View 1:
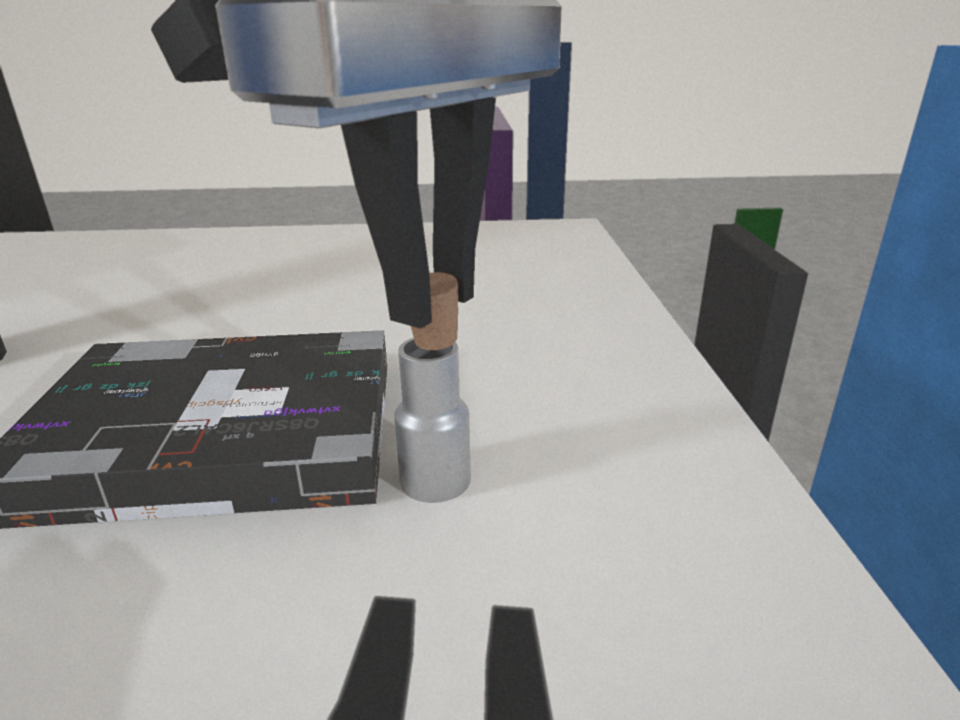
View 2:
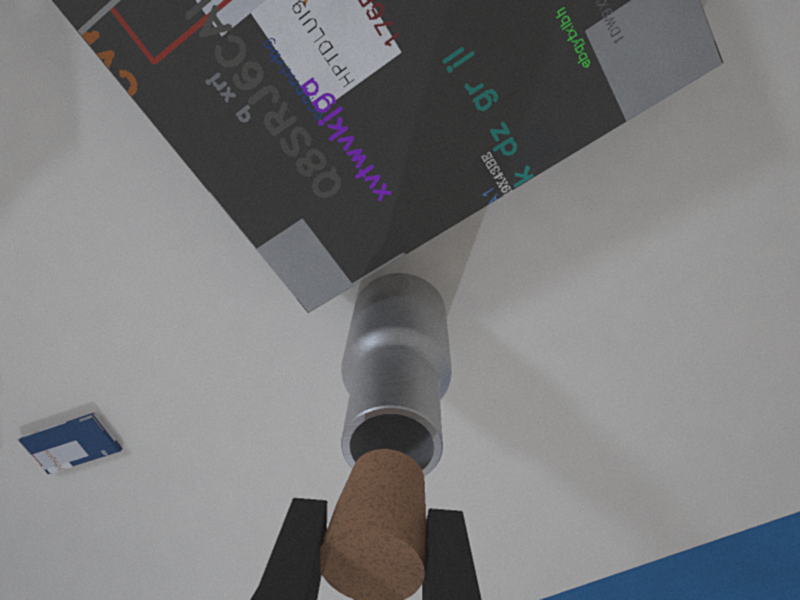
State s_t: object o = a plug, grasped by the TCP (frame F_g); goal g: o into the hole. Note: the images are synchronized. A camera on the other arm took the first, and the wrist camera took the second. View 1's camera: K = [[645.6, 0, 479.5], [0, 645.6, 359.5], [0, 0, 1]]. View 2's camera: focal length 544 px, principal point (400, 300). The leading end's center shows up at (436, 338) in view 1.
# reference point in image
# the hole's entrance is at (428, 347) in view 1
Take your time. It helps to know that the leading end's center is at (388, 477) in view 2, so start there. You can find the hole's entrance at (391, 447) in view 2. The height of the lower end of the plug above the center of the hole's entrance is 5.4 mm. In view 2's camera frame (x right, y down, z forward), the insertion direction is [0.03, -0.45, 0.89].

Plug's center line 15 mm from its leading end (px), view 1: (432, 307)
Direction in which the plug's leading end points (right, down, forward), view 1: [0.07, 0.84, 0.53]
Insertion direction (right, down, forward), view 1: [0.01, 0.89, 0.46]
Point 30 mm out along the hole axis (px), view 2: (385, 550)
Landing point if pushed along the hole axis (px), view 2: (389, 462)
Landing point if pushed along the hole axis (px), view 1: (436, 350)
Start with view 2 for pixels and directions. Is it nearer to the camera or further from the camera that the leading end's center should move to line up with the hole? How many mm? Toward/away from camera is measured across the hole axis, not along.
5 mm nearer
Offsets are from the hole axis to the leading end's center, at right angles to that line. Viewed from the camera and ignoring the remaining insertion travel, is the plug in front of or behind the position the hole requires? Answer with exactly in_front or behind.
behind
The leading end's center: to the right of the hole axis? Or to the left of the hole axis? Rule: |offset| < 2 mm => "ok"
ok
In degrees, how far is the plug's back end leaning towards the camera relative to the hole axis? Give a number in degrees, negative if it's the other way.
0
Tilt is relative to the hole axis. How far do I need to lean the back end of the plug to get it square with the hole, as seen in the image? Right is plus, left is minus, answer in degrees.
5°
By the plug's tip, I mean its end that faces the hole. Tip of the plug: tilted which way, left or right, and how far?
5° to the right
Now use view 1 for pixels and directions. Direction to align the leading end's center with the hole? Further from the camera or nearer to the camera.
Further
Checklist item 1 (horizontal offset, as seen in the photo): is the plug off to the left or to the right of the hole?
Right
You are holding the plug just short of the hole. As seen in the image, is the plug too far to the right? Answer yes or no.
Yes
